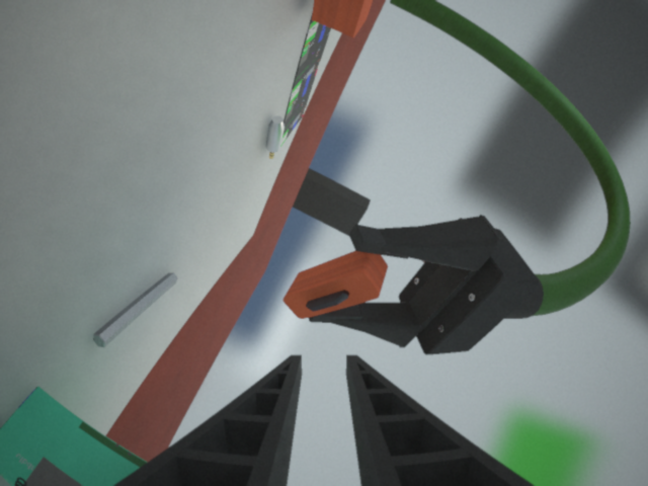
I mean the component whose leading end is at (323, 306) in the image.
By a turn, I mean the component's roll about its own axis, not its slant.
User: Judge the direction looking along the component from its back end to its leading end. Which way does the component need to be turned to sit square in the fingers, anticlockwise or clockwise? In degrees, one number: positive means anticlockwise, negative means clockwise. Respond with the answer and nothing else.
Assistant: -30.1
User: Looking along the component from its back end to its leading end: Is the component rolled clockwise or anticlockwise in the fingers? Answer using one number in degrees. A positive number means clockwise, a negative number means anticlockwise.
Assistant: -30.1
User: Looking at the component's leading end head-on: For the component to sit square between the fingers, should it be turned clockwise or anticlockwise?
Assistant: anticlockwise
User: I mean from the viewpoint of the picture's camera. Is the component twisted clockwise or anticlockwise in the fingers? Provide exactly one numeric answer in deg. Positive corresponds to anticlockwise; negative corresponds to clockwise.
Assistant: -30.1
